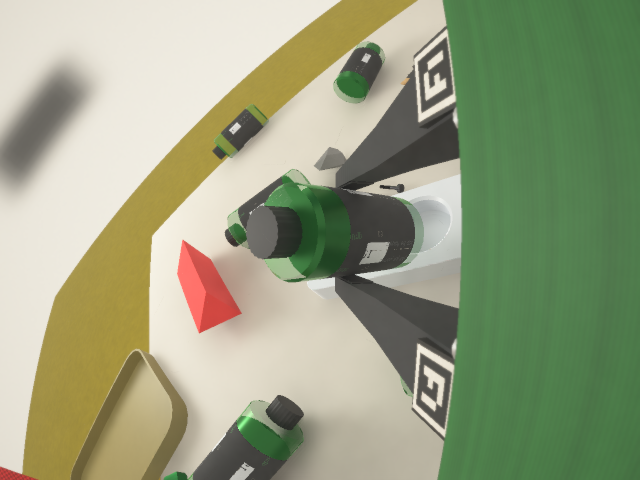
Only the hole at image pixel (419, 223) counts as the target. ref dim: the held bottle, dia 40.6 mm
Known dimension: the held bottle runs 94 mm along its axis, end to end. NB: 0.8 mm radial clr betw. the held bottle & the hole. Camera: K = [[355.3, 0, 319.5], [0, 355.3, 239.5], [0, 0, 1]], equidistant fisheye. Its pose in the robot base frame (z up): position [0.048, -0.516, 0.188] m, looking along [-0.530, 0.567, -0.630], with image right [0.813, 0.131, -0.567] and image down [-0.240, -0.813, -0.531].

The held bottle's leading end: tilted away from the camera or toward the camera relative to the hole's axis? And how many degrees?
24° away
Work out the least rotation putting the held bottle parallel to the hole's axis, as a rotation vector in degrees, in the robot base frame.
[-31, 11, 0]
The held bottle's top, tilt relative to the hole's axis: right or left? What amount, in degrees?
23° left
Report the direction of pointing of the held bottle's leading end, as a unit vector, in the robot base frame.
[0.18, 0.51, -0.84]
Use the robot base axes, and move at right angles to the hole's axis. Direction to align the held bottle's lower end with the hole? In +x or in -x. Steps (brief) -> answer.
Move right ≈ 15.6 mm, along [0.89, 0.45, 0.00]
Move away from the camera ≈ 16.2 mm, along [-0.45, 0.89, 0.00]
x: 15.6 × 0.89 + 16.2 × -0.45 = 6.6 mm
Answer: +x
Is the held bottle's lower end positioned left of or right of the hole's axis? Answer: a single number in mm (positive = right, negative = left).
-15.6
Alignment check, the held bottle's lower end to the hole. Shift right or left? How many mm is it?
15.6 mm right
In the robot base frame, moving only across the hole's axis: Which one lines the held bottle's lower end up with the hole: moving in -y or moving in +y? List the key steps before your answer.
Move right ≈ 15.6 mm, along [0.89, 0.45, 0.00]
Move away from the camera ≈ 16.2 mm, along [-0.45, 0.89, 0.00]
y: 15.6 × 0.45 + 16.2 × 0.89 = 21.4 mm
Answer: +y
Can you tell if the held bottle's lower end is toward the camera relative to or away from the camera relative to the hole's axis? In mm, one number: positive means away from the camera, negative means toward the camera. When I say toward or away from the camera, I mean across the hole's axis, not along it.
-16.2
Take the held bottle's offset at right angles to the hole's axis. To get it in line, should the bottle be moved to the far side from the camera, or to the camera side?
To the far side from the camera, 16.2 mm.
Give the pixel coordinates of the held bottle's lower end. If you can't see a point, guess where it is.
[394, 232]
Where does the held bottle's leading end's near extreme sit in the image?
[415, 254]
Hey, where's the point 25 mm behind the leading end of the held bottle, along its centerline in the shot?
[368, 232]
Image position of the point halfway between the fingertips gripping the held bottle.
[344, 232]
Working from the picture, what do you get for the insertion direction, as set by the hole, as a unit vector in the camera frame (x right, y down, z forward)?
[0.57, 0.53, 0.63]
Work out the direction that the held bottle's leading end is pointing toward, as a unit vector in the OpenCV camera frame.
[0.69, -0.01, 0.72]
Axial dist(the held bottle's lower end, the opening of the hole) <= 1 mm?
no
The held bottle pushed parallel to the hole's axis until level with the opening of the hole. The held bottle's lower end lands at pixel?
[410, 253]
